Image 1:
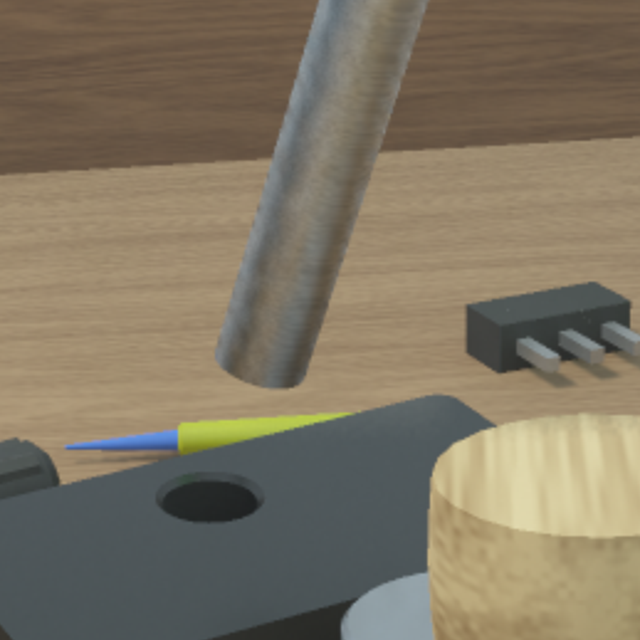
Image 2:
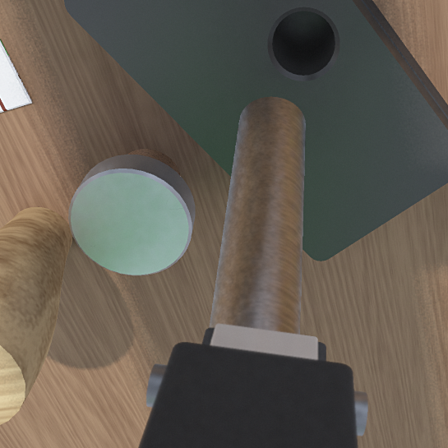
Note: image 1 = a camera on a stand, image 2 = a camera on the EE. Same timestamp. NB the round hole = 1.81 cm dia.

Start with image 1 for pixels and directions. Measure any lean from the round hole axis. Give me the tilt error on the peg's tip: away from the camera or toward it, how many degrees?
Away from the camera, 4°

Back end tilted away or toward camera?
toward

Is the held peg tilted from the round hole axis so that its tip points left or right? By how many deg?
left, 15°

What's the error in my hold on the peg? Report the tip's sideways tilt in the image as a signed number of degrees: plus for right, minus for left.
-15°

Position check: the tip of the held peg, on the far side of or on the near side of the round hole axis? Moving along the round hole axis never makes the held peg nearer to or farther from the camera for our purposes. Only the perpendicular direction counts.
near side

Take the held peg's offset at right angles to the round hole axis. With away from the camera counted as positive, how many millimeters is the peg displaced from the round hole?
-9.4 mm
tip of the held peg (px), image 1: (259, 364)
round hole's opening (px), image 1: (210, 496)
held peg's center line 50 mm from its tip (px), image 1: (340, 104)
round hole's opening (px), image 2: (303, 45)
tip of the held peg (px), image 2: (272, 124)
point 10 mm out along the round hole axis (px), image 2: (303, 55)
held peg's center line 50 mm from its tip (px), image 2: (258, 286)
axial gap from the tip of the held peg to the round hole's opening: 31.6 mm
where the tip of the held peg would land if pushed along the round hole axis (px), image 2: (278, 82)
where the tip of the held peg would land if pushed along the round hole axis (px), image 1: (258, 520)

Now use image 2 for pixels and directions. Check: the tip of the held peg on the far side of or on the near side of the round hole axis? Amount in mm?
far side, 11.4 mm

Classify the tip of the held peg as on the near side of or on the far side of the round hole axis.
far side
